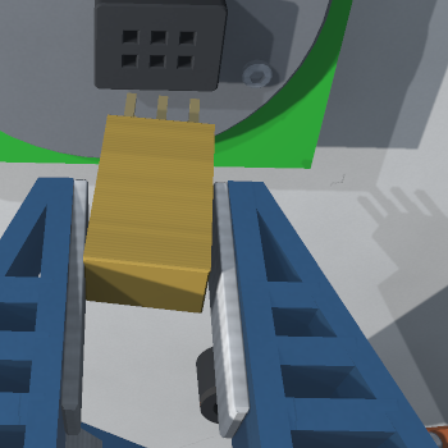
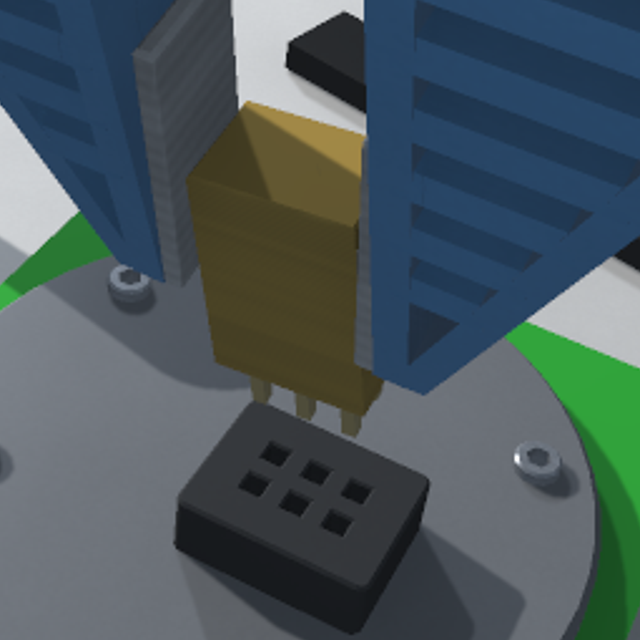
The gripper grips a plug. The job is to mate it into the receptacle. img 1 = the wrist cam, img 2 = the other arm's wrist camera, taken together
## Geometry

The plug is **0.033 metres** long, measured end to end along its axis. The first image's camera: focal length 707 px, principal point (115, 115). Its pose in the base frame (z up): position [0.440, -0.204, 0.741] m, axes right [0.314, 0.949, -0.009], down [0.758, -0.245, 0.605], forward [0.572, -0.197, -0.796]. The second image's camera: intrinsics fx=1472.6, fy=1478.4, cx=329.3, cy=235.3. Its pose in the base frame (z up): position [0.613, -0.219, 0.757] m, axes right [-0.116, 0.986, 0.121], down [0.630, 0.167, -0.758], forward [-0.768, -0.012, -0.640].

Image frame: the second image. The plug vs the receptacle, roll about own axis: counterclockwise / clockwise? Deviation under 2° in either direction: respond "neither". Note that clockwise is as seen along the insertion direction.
neither

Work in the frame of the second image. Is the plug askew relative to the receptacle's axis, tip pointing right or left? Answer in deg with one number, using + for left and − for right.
-9

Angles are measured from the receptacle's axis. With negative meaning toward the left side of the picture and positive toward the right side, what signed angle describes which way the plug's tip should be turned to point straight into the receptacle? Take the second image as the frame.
-9°

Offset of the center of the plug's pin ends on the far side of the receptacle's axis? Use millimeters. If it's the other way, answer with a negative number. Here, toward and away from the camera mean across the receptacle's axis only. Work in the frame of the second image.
-1.4

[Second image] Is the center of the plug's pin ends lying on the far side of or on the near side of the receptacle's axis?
Near side

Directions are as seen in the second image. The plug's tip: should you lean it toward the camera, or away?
toward

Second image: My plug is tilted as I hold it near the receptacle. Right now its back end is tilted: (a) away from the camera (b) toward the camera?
b

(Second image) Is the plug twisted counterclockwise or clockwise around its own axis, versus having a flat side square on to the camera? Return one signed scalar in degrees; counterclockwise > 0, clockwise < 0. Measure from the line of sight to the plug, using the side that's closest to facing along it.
-30
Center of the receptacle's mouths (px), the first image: (158, 50)
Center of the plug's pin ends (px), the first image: (162, 110)
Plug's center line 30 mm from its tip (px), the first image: (146, 269)
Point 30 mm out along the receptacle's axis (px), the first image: (166, 158)
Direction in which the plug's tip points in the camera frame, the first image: [0.12, -0.72, 0.68]
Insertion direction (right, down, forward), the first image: [0.01, -0.60, 0.80]
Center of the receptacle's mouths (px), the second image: (306, 487)
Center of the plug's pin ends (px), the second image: (317, 395)
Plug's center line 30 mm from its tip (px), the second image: (300, 183)
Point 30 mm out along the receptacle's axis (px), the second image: (340, 286)
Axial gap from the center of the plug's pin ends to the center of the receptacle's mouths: 16.1 mm
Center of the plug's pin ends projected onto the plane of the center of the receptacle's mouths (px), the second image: (300, 496)
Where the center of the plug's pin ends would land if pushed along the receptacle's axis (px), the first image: (158, 57)

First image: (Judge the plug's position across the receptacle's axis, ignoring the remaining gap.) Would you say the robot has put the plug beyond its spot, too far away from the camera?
Yes

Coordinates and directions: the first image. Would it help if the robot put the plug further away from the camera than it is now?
No
